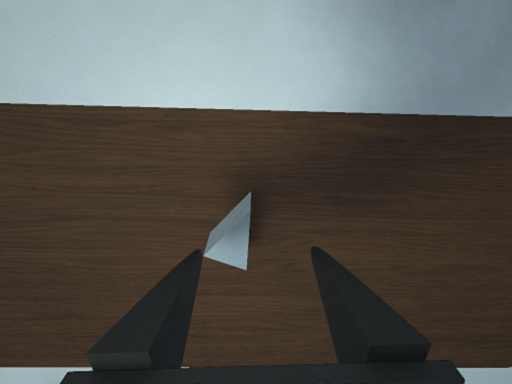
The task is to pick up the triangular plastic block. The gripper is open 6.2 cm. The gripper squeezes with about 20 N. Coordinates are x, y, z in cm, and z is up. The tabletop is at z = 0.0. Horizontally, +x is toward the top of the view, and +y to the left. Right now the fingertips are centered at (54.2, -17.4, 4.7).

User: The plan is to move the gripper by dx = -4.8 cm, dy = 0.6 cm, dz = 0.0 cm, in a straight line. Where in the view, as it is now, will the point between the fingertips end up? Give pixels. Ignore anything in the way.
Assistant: (247, 313)

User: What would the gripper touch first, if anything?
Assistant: Nothing
